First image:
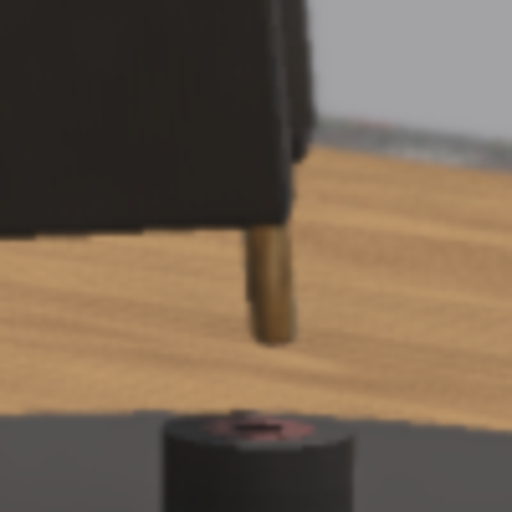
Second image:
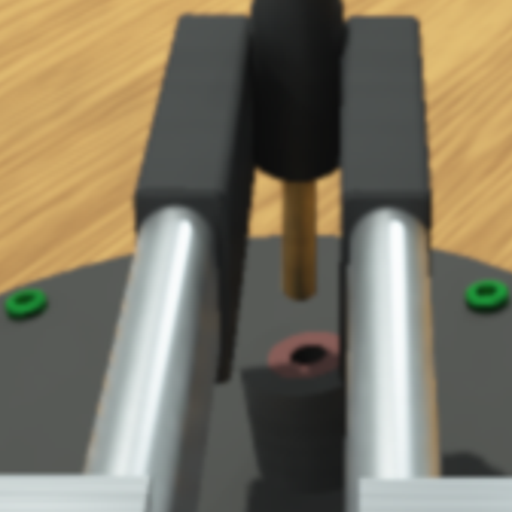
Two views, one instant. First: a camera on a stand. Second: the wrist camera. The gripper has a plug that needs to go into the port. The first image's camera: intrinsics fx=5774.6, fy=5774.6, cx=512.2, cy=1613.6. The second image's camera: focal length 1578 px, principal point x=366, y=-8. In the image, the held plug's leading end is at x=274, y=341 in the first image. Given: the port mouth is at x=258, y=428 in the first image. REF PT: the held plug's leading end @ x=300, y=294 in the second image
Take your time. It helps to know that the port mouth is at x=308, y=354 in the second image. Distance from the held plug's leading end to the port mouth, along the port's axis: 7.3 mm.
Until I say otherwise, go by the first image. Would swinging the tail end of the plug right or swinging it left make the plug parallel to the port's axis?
Right
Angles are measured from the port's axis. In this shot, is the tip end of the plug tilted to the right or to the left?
It's tilted to the right.
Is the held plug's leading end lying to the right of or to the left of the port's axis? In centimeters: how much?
Right, 0.1 cm
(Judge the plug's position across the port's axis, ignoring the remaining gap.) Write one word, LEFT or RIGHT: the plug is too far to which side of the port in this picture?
RIGHT
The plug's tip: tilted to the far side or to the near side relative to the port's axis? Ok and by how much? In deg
Far side, 7 degrees
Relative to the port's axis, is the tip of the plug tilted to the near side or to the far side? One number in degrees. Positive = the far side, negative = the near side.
7
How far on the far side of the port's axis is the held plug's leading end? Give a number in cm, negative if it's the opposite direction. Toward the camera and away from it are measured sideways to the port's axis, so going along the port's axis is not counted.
0.0
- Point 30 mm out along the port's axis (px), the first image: x=264, y=58
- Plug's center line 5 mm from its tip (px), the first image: x=269, y=282
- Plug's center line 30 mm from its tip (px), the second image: x=297, y=61
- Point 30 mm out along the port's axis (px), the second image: x=269, y=119
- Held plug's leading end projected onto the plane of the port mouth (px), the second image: x=309, y=348
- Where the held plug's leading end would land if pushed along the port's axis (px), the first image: x=273, y=429
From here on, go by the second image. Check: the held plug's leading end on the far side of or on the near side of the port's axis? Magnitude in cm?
Far side, 0.1 cm
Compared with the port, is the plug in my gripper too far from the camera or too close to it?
It's too far from the camera.
